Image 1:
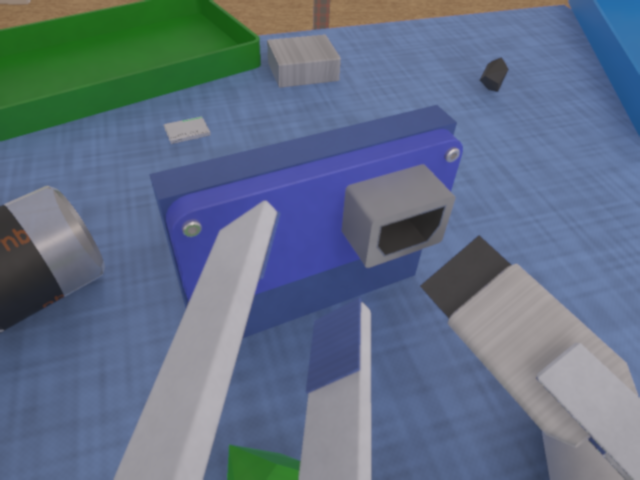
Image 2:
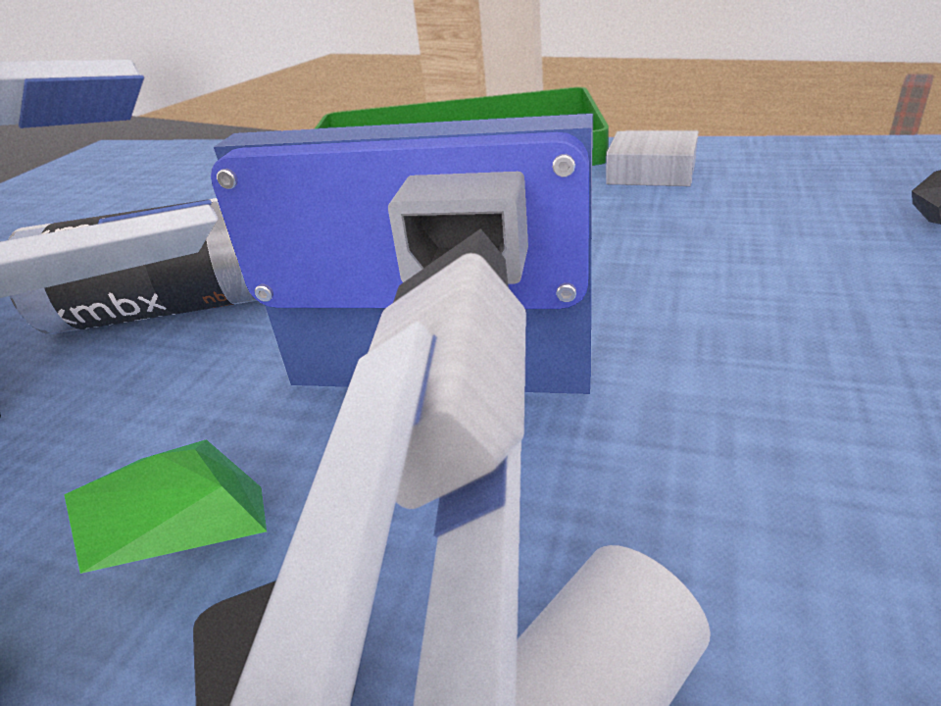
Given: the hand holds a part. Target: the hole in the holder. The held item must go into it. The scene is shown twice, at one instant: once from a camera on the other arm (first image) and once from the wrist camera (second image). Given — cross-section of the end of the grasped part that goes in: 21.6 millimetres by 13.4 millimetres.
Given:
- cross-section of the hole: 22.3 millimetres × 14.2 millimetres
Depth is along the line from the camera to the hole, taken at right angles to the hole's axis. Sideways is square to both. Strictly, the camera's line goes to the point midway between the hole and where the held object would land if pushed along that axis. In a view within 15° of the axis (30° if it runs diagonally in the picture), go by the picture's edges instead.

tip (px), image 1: (453,268)
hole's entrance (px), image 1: (409,232)
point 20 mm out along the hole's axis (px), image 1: (447,279)
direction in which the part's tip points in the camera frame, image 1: [-0.51, -0.64, 0.58]
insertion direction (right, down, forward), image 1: [-0.42, -0.67, 0.61]
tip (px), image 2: (459,281)
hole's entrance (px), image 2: (455,243)
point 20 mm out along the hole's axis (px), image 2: (436,287)
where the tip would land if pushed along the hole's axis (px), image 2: (473,244)
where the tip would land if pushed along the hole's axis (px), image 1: (421,229)
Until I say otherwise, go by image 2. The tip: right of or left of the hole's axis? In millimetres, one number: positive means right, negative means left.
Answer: 3.8
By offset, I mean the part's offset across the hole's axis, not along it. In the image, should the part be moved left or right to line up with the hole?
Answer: Left
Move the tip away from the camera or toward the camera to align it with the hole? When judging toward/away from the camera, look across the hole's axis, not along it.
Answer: away
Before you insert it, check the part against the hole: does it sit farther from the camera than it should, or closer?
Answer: Closer
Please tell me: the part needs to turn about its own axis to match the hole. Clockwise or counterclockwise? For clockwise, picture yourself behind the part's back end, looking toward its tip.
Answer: clockwise
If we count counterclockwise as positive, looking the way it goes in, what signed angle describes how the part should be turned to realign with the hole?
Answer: -32°
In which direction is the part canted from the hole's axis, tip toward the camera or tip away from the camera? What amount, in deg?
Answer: away, 2 deg
